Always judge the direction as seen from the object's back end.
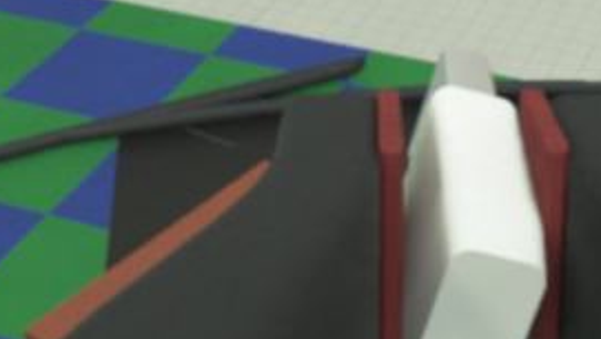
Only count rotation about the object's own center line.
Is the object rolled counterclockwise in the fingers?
no
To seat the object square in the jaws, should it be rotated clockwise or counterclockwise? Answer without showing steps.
counterclockwise
